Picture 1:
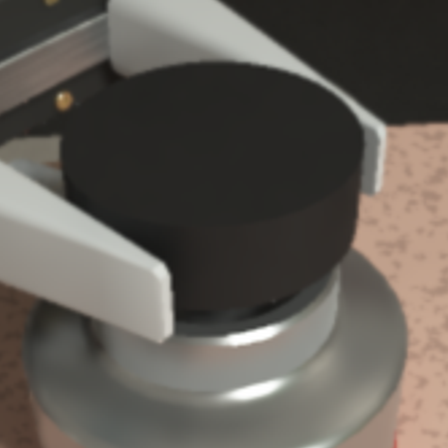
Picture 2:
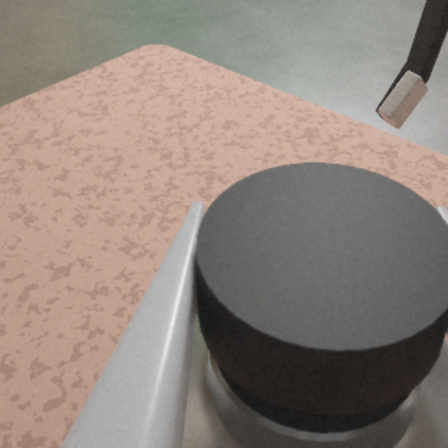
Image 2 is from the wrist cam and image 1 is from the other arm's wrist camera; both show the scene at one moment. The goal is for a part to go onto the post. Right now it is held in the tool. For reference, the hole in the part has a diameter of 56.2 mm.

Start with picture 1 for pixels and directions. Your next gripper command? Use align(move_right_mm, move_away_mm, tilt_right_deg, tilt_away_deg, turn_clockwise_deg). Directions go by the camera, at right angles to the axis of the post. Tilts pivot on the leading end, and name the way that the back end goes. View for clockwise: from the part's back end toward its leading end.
align(-0.4, 0.4, 0, 0, 0)
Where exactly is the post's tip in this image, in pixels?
[212, 253]
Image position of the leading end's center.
[213, 215]
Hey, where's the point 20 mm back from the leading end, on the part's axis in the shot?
[211, 134]
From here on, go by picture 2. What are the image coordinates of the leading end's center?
[321, 301]
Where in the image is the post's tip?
[318, 333]
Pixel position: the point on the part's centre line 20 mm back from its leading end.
[328, 239]
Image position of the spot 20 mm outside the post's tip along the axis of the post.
[325, 275]
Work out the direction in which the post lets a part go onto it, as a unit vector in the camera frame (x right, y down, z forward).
[-0.07, 0.86, 0.50]
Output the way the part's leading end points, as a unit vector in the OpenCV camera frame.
[-0.07, 0.86, 0.50]
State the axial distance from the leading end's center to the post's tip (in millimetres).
10 mm
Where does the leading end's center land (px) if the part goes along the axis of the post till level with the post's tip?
[317, 331]
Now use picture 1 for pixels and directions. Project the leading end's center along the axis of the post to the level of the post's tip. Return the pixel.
[214, 254]
